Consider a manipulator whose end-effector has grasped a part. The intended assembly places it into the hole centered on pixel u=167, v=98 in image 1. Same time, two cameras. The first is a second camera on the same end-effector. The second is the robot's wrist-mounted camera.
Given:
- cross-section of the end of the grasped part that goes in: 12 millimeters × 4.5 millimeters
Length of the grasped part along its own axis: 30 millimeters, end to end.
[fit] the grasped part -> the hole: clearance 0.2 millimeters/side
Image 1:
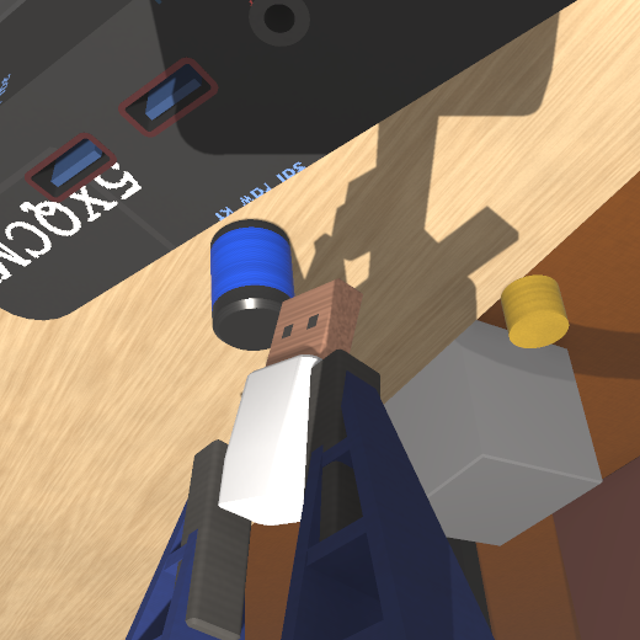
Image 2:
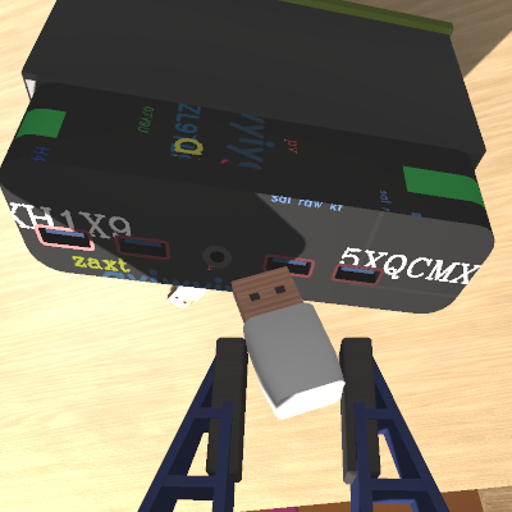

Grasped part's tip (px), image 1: (322, 297)
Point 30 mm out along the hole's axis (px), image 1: (146, 247)
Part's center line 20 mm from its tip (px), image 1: (288, 434)
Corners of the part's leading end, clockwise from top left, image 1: (282, 300), (338, 276), (364, 293), (307, 315)
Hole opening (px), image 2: (288, 266)
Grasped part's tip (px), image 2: (259, 281)
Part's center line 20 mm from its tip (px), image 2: (291, 356)
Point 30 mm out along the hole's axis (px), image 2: (288, 353)
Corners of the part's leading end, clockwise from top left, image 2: (230, 280), (286, 265), (286, 281), (233, 296)
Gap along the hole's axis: 27.9 mm
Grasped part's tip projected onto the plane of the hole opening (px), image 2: (262, 191)
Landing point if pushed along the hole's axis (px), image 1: (320, 162)
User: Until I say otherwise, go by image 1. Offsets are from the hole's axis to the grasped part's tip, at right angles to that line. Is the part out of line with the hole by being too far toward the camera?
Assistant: No
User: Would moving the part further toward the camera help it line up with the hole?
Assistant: Yes
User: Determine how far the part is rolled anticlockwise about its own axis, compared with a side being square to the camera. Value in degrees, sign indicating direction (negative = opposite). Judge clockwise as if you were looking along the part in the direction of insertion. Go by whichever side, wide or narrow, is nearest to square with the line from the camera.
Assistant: -33
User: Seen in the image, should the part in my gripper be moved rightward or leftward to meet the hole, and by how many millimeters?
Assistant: Leftward, 22.4 mm
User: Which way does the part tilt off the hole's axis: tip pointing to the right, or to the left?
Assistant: Right
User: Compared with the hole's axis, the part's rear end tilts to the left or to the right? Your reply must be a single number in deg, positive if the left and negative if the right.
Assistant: 11
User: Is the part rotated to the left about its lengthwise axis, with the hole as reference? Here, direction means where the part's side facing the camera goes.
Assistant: Yes
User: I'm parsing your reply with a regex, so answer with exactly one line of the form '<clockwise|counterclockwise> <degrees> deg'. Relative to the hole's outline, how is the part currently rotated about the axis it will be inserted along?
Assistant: counterclockwise 11 deg
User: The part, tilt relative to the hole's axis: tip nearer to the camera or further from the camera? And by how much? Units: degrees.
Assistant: 16 degrees nearer
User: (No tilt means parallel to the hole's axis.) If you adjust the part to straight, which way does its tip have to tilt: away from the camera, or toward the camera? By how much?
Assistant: Away from the camera, 16 degrees
